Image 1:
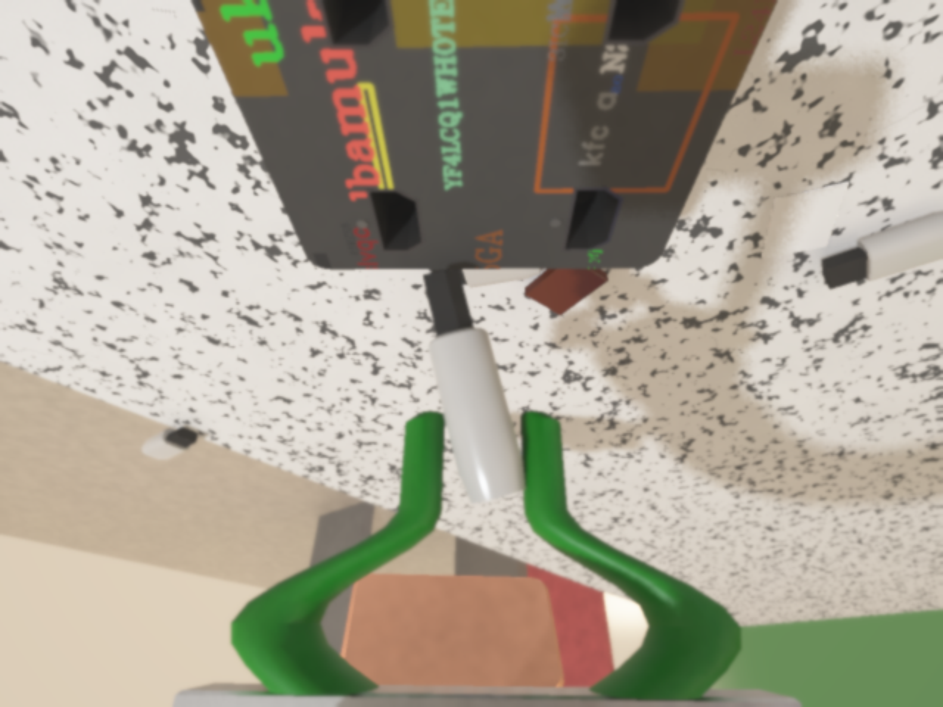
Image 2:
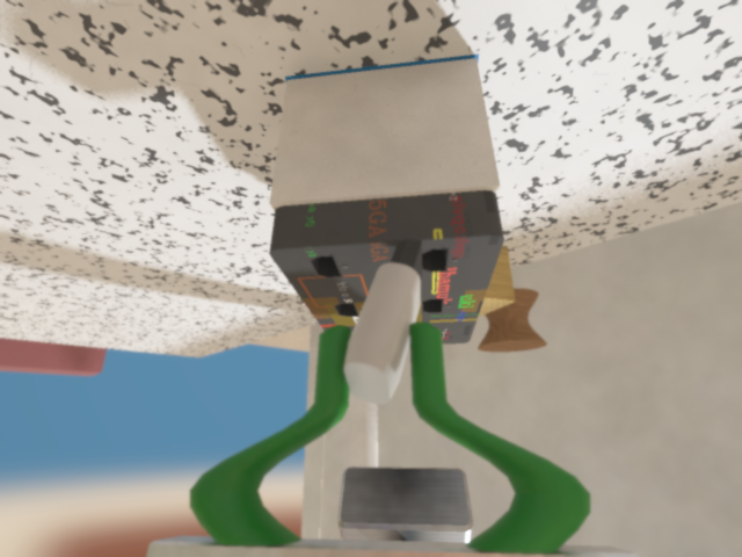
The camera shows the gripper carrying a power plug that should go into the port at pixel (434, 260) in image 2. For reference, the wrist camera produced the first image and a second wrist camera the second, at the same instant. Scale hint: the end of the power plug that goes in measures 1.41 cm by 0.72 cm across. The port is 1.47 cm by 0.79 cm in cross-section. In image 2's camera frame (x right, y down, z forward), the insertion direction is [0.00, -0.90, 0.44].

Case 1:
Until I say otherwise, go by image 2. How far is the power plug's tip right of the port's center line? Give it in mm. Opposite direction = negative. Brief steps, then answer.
Leading end at (410, 256), port at (434, 260)
Gap along the axis ≈ 4.7 mm
Pushed straight in, it lands at (409, 243)
Its miss has a component of 23.6 px left
Scale that way ≈ 3.22 px/mm
Offset = 23.6 / 3.22 = 7.3 mm
Answer: -7.3
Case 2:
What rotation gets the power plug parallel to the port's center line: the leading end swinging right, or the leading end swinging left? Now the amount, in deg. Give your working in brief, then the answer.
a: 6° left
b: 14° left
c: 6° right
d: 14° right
Leading end at (410, 256)
30 mm back along its center line: (382, 338)
If it were straight, that would be at (415, 357)
The difference has a component of 28.9 px left
At about 3.96 px/mm, that's 28.9 / 3.96 = 7.3 mm
Its back end leans asin(7.3 / 30) = 14° that way, so its leading end points right
Answer: b
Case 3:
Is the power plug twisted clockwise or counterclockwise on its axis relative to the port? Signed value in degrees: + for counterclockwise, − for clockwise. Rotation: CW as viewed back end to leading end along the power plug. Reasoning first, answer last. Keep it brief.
Across its leading end, its midline runs from (398, 255) to (422, 258)
Matched to the port, that would run from (398, 255) to (422, 258)
So it's rolled about 0°
Answer: 0
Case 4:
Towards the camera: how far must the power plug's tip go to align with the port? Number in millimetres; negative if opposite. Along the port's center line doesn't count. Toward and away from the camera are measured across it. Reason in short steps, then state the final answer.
Image 2: leading end at (410, 256), port at (434, 260)
Image 1: leading end at (442, 283), port at (398, 222)
Let g be the gap along the axis, d the offset away from image 2's camera, and s the offset to the right in image 2
s ≈ -7.3 mm
In image 2 it looks -1.8 mm out along the axis: 0.88 g + 0.48 d + 0.02 s = -1.8
In image 1 it looks 10.4 mm out along the axis: 0.7 g - 0.69 d + 0.18 s = 10.4
Solving: g = 4.8 mm, d = -12.2 mm
Answer: -12.2
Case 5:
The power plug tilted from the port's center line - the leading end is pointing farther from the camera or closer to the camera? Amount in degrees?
farther, 19°
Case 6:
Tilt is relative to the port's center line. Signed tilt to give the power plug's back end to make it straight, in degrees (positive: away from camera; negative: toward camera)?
+19°
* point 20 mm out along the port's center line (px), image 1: (387, 309)
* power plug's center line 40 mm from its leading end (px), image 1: (492, 480)
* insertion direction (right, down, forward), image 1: [0.01, -0.86, 0.52]
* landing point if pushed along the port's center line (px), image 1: (443, 265)
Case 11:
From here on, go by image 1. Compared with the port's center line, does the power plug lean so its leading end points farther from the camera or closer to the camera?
closer
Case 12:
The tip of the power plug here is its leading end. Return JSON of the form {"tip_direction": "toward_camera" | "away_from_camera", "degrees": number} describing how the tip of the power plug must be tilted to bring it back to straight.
{"tip_direction": "away_from_camera", "degrees": 16}
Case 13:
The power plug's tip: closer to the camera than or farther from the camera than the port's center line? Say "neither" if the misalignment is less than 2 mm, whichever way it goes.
farther
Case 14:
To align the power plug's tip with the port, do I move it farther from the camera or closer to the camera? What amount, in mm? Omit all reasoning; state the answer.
closer, 10.7 mm
